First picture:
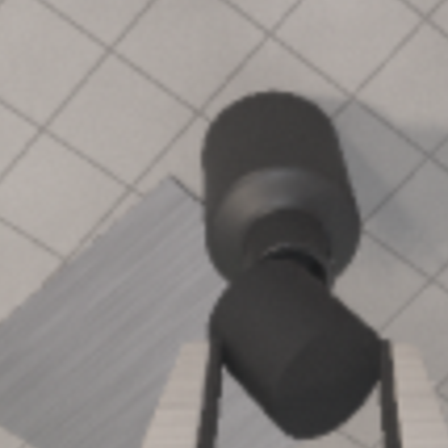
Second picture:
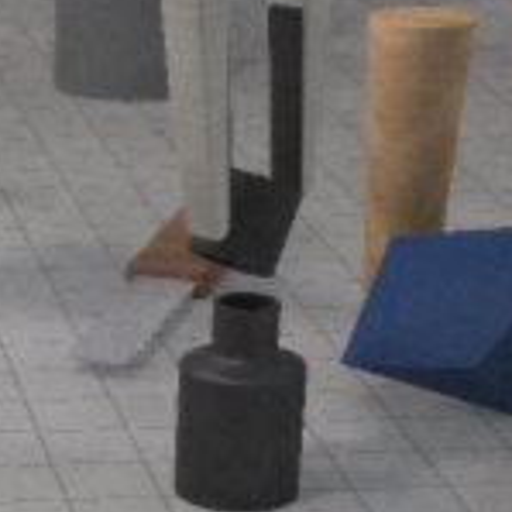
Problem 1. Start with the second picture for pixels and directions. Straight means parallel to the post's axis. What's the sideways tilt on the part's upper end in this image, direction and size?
Right, 16.7°

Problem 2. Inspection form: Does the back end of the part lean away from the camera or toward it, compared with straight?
The back end leans 22.9° away from the camera.

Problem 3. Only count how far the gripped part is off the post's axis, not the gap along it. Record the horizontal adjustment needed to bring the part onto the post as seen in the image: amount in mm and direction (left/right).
4 mm right

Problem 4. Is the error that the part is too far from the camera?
No

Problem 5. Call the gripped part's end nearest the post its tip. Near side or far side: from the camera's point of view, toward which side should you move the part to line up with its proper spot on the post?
Far side
